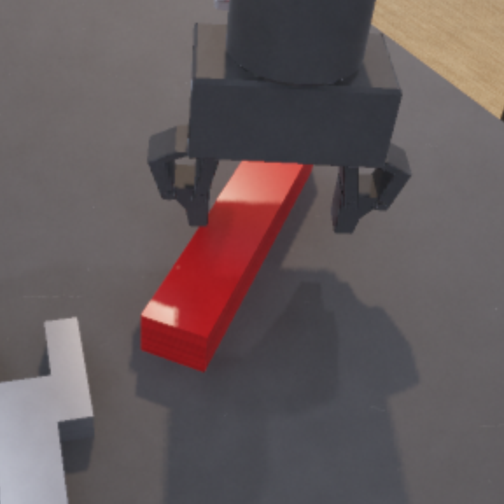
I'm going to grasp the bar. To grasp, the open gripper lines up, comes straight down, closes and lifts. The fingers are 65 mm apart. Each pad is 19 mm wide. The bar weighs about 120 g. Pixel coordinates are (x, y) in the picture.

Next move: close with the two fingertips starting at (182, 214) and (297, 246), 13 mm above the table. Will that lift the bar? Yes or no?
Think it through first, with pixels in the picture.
Way in: clear.
The fingers overlap it by 11 mm from their tips.
Width at the pads: 32 mm
Once gripped, the pads press on it head-on.
Weight: about 120 g
Center of mass: (239, 231), 1 mm horizontally from the middle of where it's gripped
The pads can hold that.
Answer: Yes
